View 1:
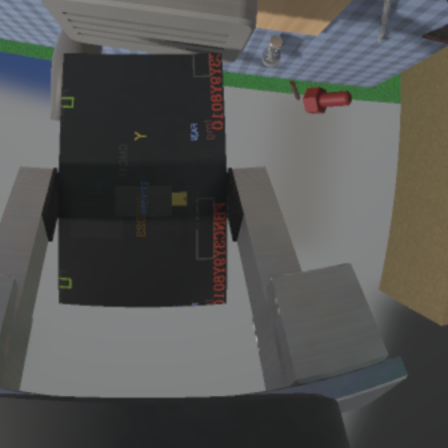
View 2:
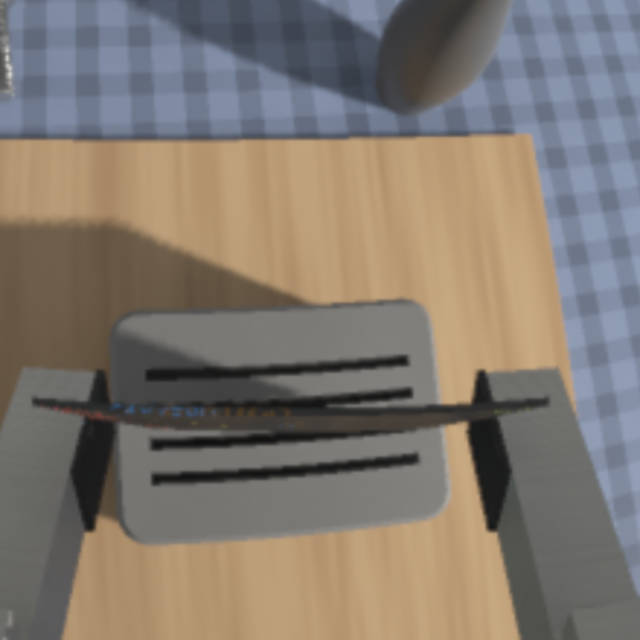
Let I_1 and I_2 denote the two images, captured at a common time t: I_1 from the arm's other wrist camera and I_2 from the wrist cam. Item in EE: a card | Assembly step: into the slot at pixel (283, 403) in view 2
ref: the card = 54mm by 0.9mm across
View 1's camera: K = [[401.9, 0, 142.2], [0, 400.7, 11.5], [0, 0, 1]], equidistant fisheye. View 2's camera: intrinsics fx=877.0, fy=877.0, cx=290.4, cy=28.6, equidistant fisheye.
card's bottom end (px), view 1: (142, 53)
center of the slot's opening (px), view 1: (146, 37)
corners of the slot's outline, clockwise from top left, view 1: (72, 25), (224, 47), (223, 49), (73, 28)
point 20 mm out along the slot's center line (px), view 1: (136, 92)
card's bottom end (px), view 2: (290, 429)
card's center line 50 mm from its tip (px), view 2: (290, 422)
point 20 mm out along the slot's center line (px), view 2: (301, 396)
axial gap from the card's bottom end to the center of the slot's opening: 7.6 mm
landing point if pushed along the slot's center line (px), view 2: (284, 431)
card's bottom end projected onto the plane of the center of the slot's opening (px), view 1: (146, 32)
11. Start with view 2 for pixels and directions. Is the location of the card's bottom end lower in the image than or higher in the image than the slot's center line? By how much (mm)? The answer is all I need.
lower, 5.8 mm
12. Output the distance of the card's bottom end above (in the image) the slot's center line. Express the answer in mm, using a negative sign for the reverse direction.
-5.8
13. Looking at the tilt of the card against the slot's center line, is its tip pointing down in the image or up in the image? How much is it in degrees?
up, 1 degree
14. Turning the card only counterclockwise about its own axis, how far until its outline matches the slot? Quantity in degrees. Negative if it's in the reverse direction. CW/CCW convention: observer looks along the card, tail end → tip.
5
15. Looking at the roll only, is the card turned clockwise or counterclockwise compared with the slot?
clockwise
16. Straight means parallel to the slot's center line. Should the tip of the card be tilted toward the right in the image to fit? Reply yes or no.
no
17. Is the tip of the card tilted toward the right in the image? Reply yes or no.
yes
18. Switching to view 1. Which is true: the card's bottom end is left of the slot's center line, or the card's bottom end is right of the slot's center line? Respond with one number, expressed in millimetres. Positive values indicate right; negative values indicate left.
-0.4
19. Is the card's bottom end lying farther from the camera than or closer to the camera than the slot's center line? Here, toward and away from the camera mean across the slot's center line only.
closer
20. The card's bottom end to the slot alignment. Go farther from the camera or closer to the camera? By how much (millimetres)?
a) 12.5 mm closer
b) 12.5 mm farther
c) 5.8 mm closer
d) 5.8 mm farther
d
